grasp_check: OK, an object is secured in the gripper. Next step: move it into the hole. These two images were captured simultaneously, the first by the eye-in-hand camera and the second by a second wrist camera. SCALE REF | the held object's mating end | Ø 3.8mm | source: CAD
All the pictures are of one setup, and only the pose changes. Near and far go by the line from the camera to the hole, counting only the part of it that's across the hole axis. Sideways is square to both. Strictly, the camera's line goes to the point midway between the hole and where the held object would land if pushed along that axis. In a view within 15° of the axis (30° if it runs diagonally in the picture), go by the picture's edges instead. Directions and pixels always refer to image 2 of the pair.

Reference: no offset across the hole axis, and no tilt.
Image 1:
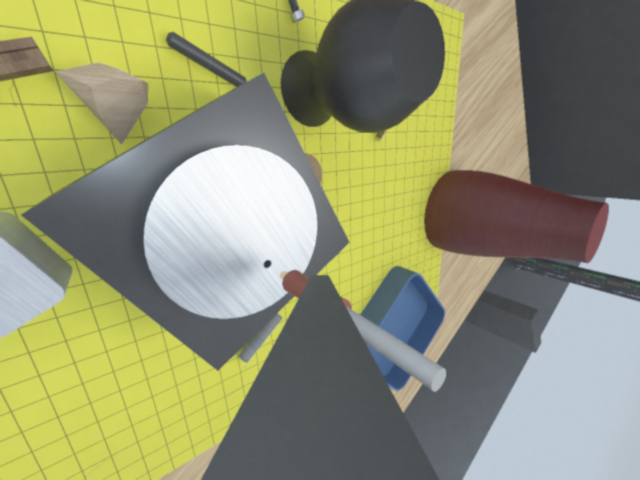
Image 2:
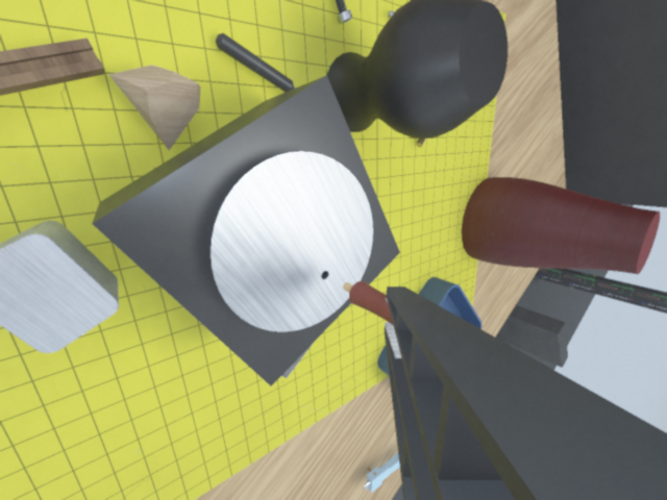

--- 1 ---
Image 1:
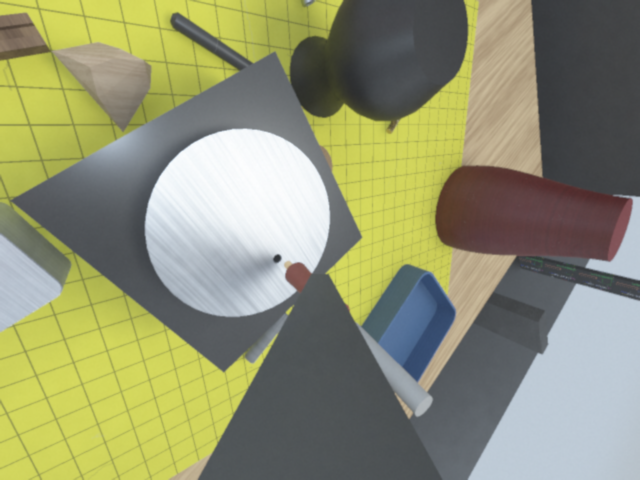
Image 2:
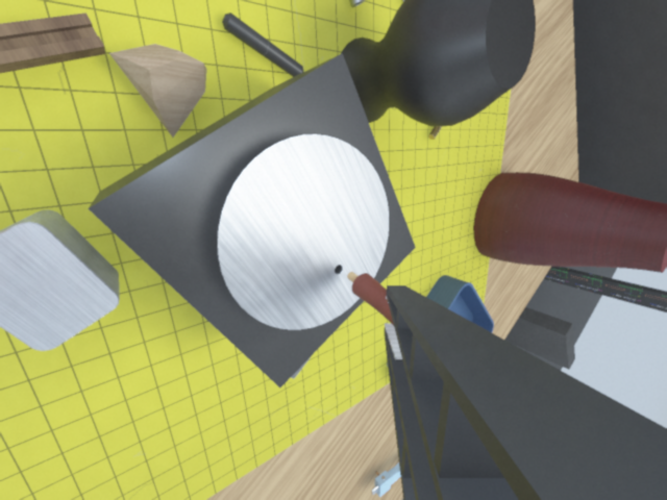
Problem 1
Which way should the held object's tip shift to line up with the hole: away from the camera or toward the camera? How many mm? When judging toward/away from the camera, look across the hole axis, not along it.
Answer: 2.1 mm toward
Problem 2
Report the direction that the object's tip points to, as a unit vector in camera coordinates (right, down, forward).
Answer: [-0.51, -0.37, 0.77]

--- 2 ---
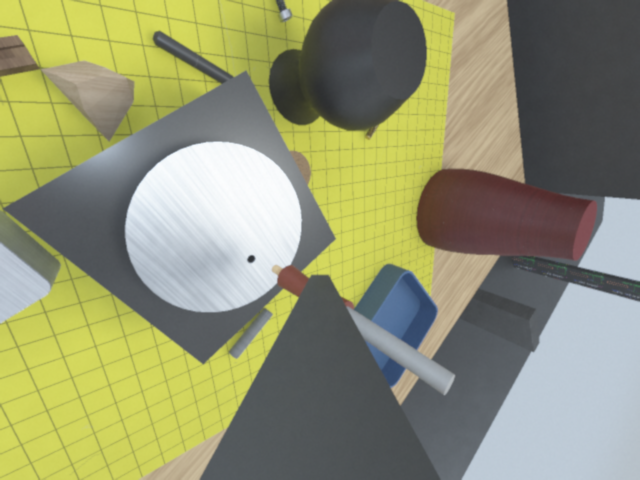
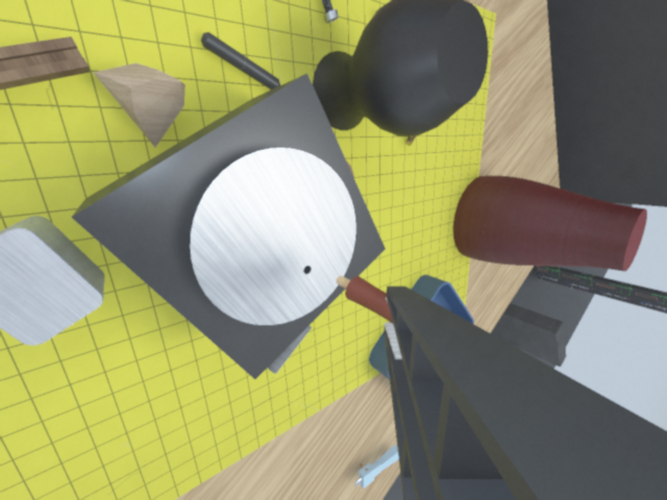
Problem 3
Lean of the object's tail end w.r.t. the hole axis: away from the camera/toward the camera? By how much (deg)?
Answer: 12° away
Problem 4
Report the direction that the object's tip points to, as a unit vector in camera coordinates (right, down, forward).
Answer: [-0.70, -0.33, 0.63]

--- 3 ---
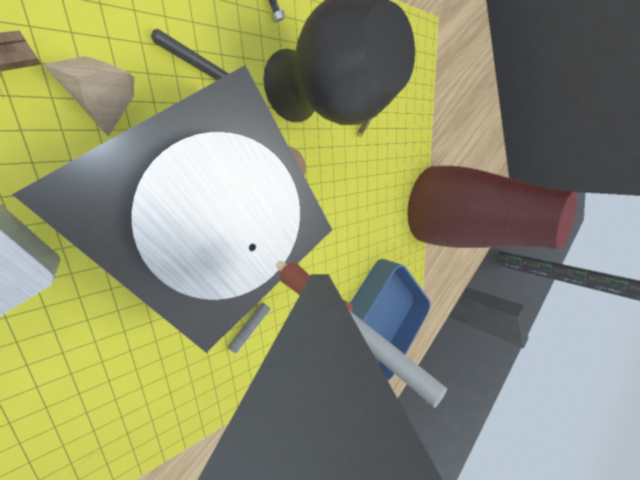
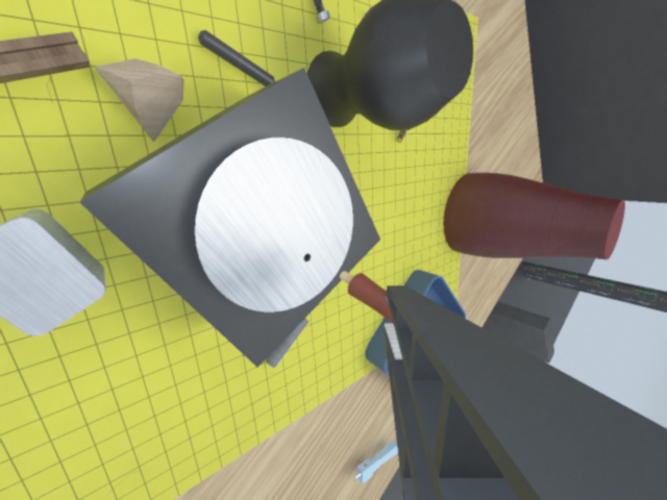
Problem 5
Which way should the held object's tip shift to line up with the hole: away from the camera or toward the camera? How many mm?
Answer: 0.4 mm away
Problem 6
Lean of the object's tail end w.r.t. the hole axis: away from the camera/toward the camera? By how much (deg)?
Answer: 8° away
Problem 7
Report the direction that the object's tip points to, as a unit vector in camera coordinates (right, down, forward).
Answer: [-0.63, -0.39, 0.67]
